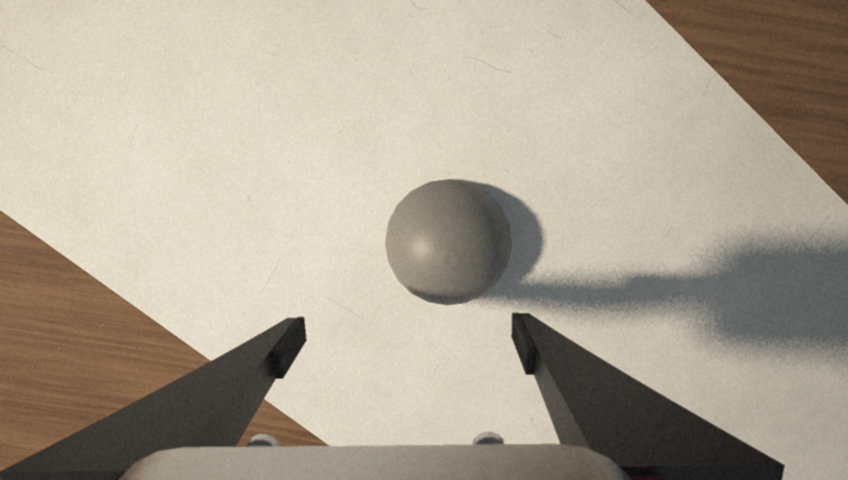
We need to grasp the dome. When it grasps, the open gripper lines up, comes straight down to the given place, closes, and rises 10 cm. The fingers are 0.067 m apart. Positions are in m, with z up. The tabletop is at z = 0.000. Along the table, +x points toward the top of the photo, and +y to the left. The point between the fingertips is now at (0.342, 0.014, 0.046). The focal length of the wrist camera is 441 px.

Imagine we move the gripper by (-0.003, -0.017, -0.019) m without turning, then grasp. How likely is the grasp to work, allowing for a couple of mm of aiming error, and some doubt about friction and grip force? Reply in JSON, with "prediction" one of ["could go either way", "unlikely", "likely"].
{"prediction": "unlikely"}
